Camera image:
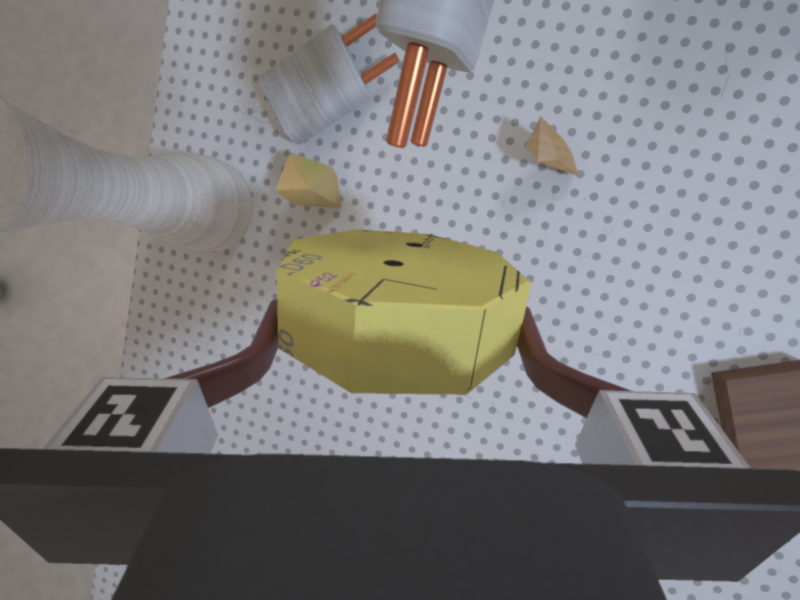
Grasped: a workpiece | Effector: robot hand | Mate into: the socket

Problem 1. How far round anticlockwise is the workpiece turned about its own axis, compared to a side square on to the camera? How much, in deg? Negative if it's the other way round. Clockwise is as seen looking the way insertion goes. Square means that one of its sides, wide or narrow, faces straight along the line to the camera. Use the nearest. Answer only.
-15
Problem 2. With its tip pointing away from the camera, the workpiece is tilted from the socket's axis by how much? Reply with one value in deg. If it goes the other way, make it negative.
3
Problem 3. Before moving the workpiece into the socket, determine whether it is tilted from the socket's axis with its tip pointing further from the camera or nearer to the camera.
further
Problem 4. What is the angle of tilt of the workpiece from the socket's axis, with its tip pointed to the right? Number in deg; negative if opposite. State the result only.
-9
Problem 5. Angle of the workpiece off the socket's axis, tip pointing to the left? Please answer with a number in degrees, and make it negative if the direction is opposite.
9
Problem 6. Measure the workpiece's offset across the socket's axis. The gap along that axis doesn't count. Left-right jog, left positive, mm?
-1.7 mm
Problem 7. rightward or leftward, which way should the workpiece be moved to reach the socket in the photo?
rightward
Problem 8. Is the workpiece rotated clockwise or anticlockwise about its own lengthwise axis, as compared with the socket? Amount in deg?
0 deg
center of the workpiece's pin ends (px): (407, 145)
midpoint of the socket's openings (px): (404, 253)
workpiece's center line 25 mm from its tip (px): (439, 15)
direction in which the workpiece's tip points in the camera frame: [-0.24, 0.88, 0.42]
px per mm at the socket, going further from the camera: 1.1
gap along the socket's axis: 25.3 mm
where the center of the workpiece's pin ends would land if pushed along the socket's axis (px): (398, 253)
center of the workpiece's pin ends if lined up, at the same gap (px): (415, 146)
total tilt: 9 deg
